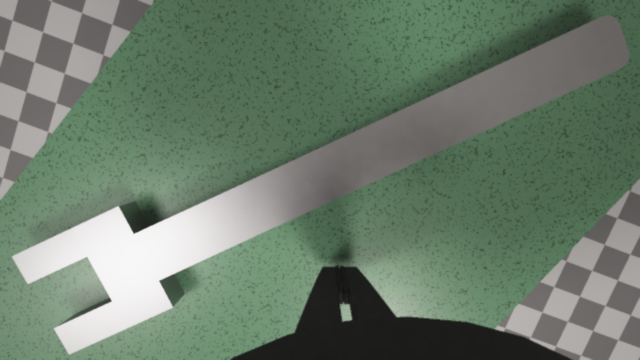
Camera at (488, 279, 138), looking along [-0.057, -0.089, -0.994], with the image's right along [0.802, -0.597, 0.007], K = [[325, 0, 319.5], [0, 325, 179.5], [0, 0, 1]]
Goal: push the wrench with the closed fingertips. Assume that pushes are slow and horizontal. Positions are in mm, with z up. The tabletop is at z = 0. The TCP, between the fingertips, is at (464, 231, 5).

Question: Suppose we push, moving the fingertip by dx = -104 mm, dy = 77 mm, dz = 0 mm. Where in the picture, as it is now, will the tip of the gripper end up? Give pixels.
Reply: (33, 271)

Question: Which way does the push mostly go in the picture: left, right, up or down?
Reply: left

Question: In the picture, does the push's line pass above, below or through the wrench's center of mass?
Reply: Below it

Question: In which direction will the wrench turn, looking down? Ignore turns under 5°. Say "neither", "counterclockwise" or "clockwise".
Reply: clockwise
